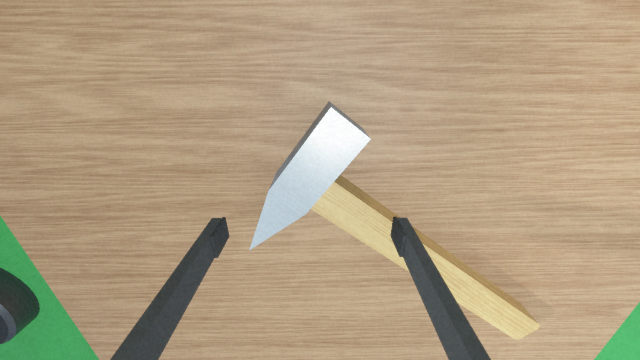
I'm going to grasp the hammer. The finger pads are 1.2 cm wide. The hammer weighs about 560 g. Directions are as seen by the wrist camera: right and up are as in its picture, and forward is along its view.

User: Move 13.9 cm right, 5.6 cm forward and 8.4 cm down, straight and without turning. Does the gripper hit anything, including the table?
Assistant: No.

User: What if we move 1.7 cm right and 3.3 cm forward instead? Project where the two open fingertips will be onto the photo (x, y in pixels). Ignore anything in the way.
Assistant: [274, 216] and [402, 215]

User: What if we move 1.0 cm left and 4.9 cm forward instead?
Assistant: [241, 213] and [357, 212]

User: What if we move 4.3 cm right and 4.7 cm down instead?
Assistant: [314, 319] and [478, 318]
